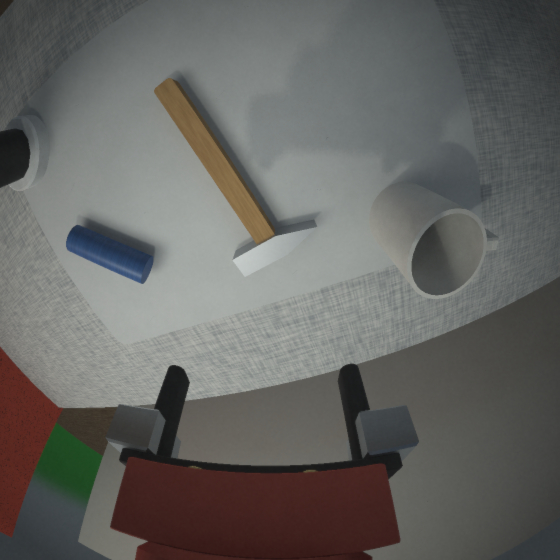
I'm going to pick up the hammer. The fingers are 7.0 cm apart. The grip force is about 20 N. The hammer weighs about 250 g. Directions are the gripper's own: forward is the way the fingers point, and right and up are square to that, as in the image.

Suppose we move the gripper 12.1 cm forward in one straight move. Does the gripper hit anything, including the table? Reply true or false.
false

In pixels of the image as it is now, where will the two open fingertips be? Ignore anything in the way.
(226, 258) and (311, 256)

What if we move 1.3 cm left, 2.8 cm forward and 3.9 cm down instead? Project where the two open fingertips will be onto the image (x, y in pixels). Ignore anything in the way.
(194, 378) and (303, 379)

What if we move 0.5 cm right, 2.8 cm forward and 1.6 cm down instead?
(213, 356) and (335, 353)

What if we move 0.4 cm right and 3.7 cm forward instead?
(209, 325) and (333, 323)

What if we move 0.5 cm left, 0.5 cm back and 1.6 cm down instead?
(185, 402) and (326, 403)
